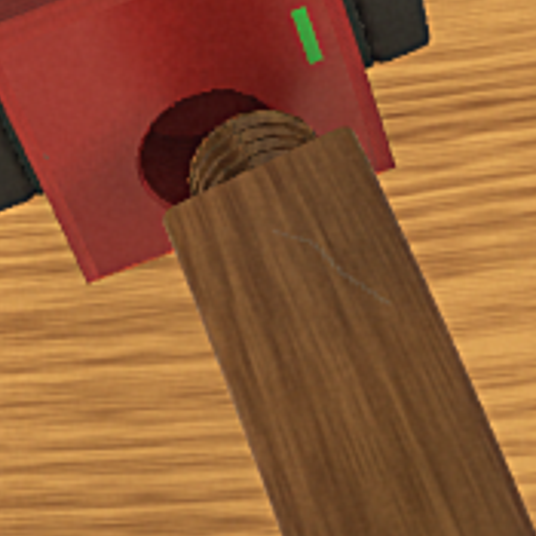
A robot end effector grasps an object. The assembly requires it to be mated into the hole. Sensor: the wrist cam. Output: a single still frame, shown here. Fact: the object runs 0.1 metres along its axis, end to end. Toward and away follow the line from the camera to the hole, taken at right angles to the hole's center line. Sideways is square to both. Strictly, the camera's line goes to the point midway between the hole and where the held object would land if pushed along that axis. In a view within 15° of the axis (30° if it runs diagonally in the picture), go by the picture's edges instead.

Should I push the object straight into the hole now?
No. Tilt the object's tail end 3 degrees to the left and 4 degrees away from the viewer, pivoting on its leading end. Shift the object 4.0 mm to the left and 1.2 mm away from the viewer. Then guide it straight in.
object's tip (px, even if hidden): (254, 169)
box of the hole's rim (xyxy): [141, 92, 283, 213]
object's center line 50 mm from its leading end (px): (377, 460)
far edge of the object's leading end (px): (270, 219)
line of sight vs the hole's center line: 38 degrees
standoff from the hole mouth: 6.5 mm
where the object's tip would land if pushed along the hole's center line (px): (243, 135)
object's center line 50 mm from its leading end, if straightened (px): (354, 499)
